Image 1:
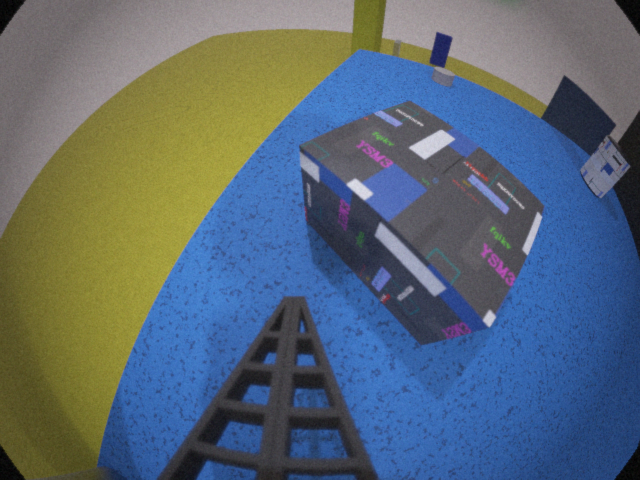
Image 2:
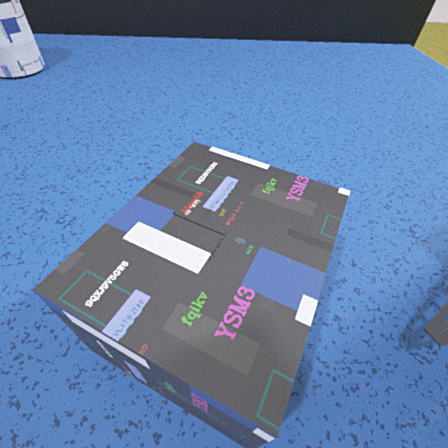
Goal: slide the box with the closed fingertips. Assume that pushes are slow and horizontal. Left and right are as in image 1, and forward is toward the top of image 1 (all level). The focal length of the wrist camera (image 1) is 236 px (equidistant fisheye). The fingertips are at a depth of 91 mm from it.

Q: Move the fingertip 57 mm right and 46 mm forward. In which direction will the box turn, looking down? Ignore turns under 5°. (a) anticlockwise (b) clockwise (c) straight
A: c

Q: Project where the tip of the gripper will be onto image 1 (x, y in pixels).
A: (412, 210)

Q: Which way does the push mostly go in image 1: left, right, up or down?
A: right

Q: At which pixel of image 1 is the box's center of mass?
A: (423, 211)
